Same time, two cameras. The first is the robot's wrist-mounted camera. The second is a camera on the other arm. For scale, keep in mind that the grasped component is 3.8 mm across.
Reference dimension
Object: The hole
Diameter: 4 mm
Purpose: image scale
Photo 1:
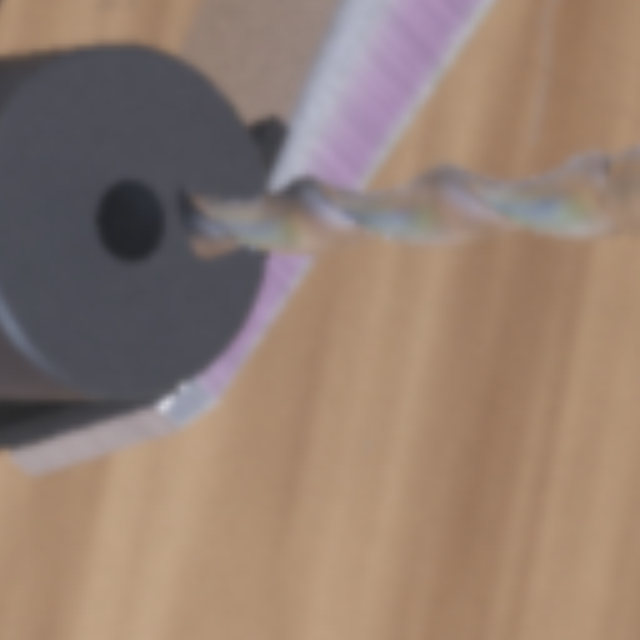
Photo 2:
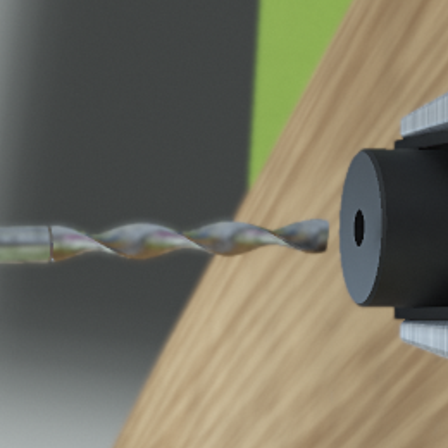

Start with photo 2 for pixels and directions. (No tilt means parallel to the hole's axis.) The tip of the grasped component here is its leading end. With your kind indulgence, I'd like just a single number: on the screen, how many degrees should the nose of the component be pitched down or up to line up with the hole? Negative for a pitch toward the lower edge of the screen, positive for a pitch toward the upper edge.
-2°
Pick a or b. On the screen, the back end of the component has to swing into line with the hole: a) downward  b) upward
b
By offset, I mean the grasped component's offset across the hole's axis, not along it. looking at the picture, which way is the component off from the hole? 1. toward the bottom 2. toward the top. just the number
1
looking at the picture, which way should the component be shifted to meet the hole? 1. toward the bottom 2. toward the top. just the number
2
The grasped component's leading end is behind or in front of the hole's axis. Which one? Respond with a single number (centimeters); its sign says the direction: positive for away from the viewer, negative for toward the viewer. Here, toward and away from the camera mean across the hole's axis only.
-0.07
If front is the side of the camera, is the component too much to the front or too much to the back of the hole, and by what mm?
Too much to the front, 0.7 mm.
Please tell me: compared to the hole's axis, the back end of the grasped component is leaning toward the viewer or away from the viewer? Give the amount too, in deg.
3° toward
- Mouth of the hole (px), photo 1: [130, 221]
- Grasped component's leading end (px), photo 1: [196, 221]
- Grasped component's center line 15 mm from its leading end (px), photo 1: [406, 207]
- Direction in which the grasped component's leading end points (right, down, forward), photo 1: [-0.66, -0.01, 0.75]
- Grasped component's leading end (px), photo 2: [326, 236]
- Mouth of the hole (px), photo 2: [359, 227]
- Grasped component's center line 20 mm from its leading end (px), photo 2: [140, 241]
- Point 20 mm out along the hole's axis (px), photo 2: [175, 225]
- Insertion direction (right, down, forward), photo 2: [0.98, 0.00, 0.21]
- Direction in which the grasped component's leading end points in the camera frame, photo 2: [0.96, -0.04, 0.26]
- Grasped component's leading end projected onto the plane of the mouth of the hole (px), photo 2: [360, 236]
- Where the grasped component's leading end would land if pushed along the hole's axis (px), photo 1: [150, 224]
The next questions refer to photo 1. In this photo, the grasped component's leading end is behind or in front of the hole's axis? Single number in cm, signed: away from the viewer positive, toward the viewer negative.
0.11
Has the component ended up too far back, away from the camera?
Yes
